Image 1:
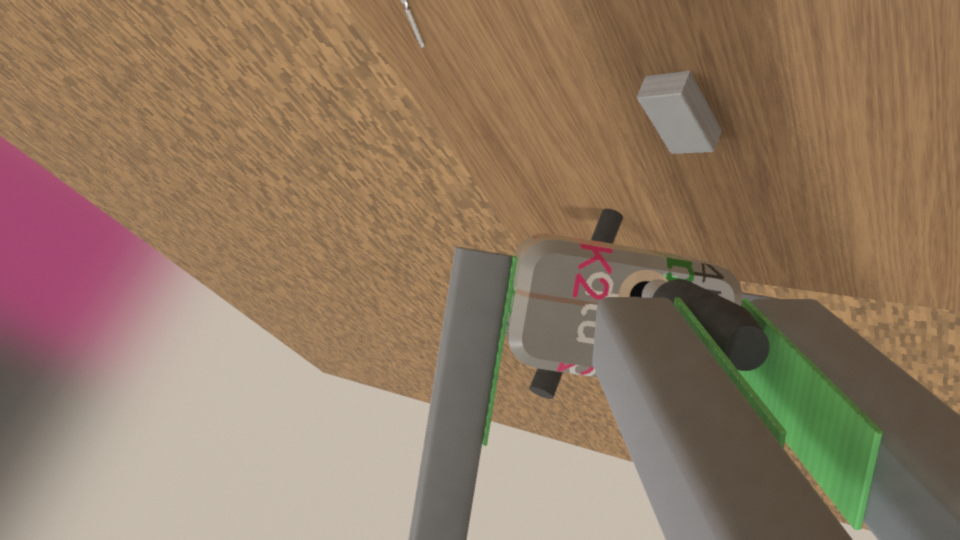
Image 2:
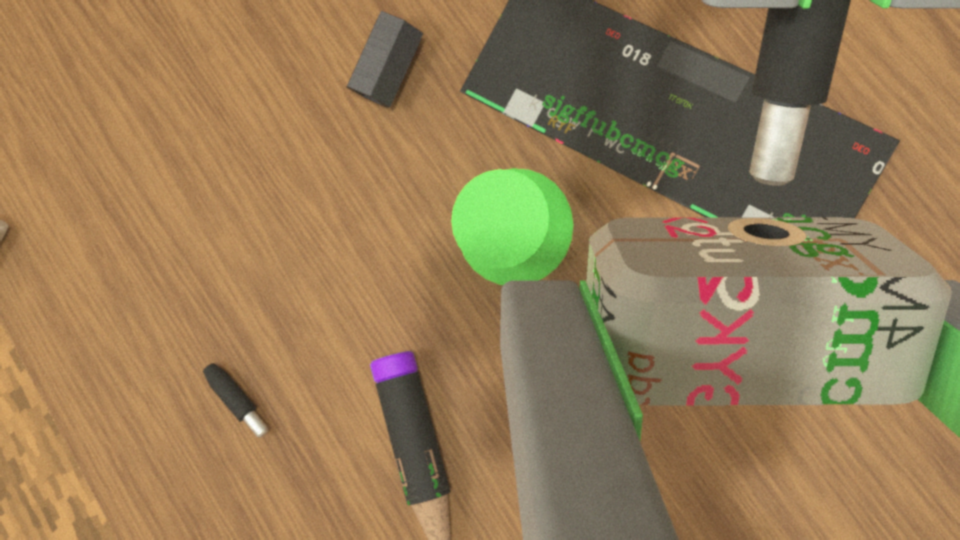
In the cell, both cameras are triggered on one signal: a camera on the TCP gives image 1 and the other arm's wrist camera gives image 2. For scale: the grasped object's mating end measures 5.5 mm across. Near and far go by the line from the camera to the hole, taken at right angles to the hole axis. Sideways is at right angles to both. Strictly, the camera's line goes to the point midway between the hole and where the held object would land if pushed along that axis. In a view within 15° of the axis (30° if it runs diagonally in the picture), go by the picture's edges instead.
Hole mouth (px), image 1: (645, 296)
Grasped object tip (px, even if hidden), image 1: (656, 294)
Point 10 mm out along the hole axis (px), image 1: (660, 306)
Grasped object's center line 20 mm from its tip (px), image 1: (697, 318)
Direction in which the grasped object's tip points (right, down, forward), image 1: [-0.08, -0.15, 0.99]
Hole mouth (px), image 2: (766, 231)
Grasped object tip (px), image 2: (770, 180)
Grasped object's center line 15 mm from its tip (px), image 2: (795, 63)
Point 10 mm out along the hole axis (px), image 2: (779, 157)
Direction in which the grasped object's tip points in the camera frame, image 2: [-0.05, 0.90, 0.43]
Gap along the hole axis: 6.5 mm
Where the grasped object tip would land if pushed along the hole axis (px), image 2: (762, 227)
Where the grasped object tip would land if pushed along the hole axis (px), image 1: (646, 288)
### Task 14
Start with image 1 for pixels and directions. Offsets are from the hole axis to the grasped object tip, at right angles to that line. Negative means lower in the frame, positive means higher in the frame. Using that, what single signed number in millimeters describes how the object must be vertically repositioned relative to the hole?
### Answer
-1.5 mm
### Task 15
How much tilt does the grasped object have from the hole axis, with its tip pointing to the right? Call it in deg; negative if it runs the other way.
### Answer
-2
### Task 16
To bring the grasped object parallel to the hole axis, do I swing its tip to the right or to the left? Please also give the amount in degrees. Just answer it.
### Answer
Right, 2 degrees
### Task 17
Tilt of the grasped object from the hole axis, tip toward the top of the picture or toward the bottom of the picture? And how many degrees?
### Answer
Up, 1 degree
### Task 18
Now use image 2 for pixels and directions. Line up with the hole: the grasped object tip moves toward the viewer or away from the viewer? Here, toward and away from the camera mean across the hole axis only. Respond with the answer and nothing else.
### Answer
Toward
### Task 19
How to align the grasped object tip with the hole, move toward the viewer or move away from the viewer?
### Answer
Toward
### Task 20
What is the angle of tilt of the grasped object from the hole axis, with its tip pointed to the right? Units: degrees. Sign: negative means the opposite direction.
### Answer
-2
